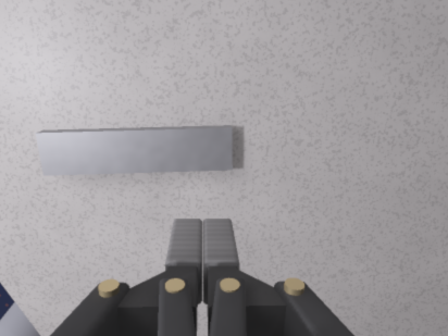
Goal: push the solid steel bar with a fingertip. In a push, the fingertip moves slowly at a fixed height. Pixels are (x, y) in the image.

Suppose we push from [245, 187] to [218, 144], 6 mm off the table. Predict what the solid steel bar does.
It slides, and turns counterclockwise by about 15° (seen from above).
